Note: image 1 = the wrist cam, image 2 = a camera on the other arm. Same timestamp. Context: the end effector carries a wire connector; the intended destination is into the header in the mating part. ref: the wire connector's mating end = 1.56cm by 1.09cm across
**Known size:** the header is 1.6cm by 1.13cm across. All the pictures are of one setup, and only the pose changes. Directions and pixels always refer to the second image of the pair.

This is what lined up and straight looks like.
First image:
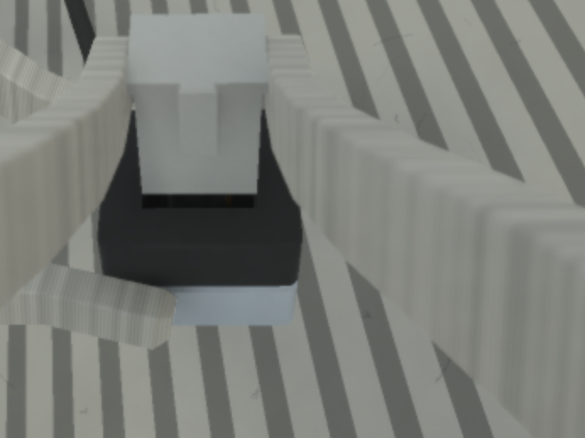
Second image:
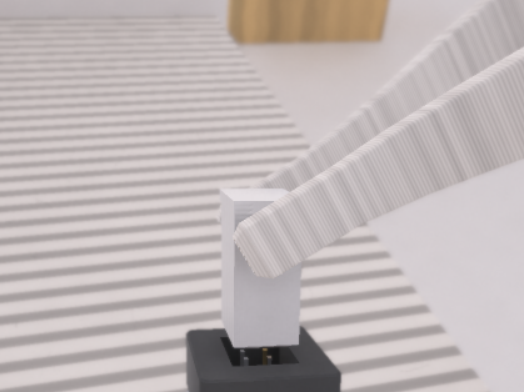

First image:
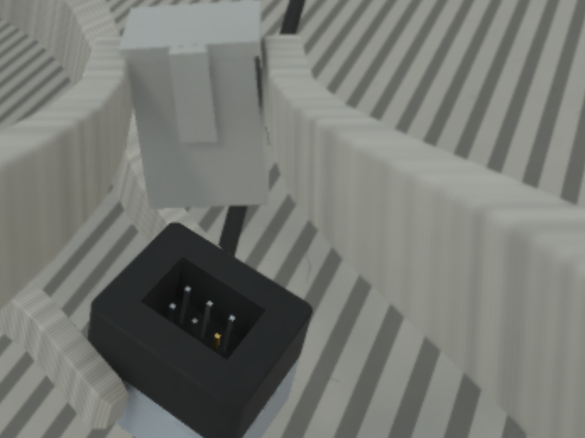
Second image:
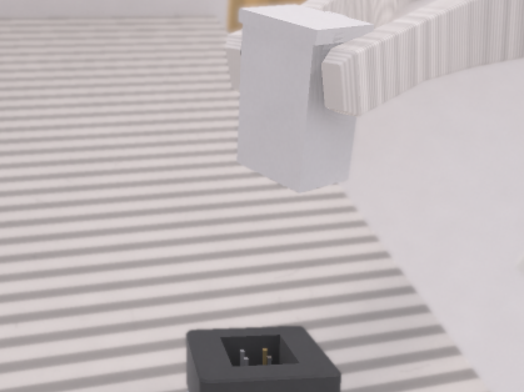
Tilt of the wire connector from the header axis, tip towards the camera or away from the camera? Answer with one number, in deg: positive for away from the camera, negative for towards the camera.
15.8
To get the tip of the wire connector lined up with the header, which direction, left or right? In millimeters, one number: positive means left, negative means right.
5.1
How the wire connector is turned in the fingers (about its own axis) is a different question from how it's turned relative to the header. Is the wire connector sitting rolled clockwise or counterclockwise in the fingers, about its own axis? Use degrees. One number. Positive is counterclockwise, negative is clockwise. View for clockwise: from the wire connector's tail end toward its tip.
-4.1
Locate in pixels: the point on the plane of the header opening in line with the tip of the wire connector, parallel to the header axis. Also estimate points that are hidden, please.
(286, 348)
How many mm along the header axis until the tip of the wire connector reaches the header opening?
30.6 mm

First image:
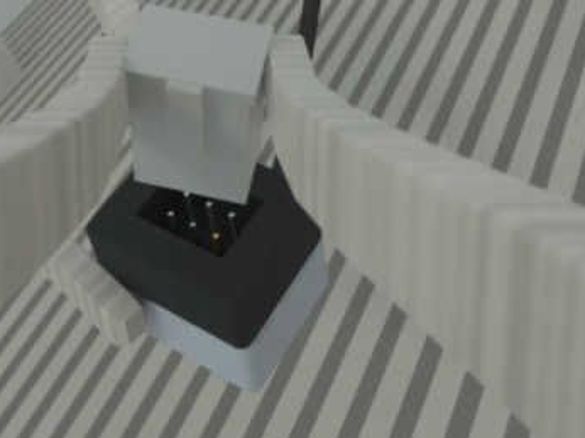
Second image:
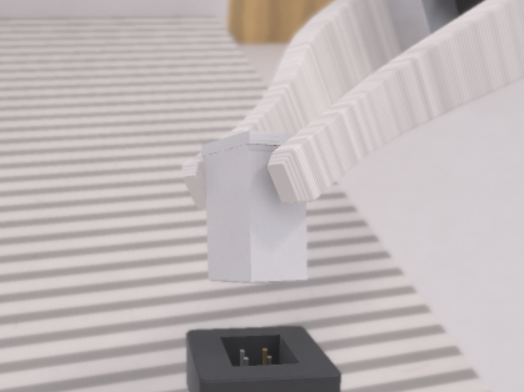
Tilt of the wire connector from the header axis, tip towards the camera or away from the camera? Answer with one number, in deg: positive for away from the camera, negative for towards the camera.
-10.8
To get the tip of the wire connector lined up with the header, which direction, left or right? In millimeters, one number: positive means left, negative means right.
-0.5
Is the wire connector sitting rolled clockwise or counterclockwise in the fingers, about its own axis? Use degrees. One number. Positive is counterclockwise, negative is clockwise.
-14.5
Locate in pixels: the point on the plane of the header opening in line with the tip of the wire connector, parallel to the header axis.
(255, 345)
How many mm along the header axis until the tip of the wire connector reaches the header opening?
11.8 mm

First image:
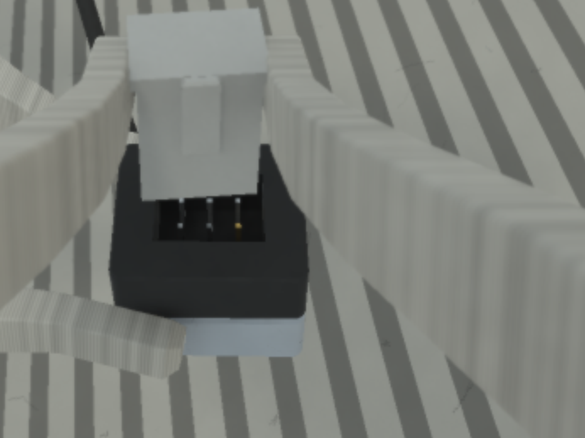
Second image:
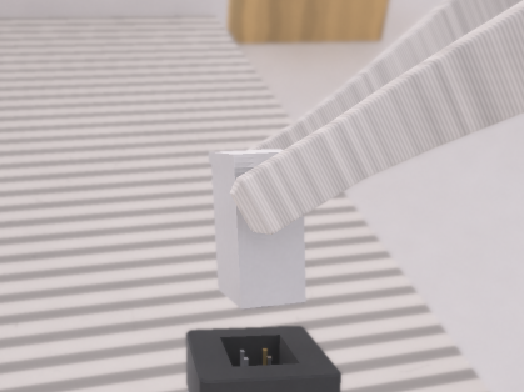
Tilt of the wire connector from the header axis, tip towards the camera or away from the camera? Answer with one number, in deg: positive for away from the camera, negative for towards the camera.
-1.4
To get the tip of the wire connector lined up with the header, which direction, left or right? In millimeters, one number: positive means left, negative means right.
0.3
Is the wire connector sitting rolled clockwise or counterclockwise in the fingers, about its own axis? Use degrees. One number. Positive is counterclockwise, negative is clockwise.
4.8
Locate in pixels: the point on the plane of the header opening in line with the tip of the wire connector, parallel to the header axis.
(259, 352)
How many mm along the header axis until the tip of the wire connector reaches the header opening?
9.9 mm
